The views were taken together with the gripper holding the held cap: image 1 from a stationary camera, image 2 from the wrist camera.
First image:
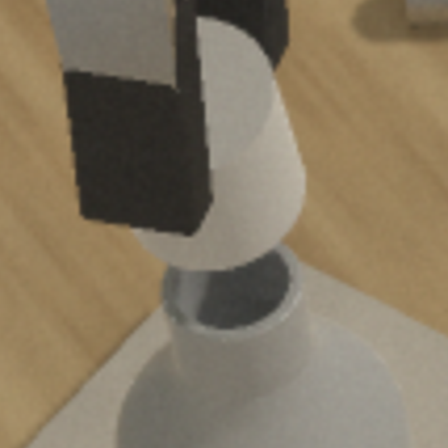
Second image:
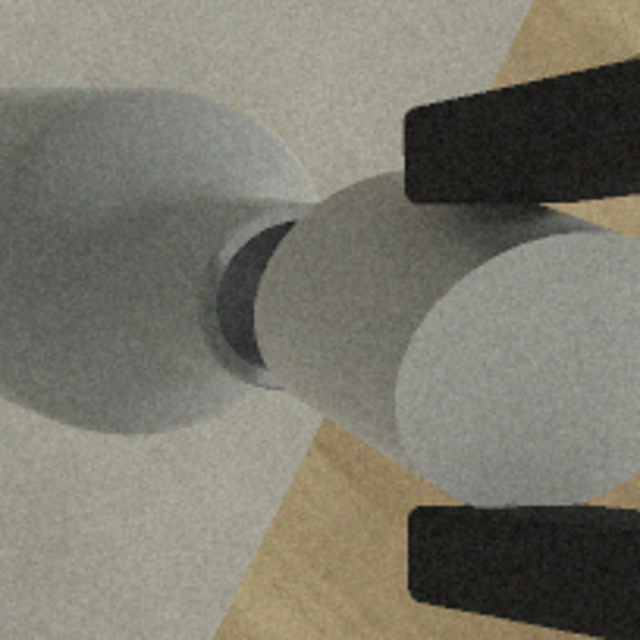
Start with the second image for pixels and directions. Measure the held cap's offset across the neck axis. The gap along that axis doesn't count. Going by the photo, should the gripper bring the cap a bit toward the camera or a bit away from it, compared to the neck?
A bit away from the camera, 1.2 mm.

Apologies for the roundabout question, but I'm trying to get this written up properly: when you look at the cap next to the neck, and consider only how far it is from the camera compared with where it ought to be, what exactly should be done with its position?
Move it farther from the camera

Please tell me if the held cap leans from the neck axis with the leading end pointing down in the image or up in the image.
up

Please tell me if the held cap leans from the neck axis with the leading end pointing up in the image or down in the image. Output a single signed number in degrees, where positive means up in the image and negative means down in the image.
10

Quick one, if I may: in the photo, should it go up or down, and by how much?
Down, 2.2 mm

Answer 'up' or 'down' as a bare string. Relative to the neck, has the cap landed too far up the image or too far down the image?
up
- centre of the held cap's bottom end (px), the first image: (215, 193)
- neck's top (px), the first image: (231, 283)
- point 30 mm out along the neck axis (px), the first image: (203, 145)
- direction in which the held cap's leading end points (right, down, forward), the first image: [0.09, 0.42, 0.90]
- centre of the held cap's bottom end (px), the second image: (389, 295)
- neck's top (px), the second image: (297, 298)
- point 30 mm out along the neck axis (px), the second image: (479, 336)
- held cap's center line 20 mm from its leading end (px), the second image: (517, 358)
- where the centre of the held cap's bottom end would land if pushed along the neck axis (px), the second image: (292, 277)
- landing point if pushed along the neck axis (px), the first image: (231, 270)

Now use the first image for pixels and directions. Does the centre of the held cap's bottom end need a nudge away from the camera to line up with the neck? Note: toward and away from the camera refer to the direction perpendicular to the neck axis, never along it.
no

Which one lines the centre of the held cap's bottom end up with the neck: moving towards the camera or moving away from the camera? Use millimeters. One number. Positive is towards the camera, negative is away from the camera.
2.4
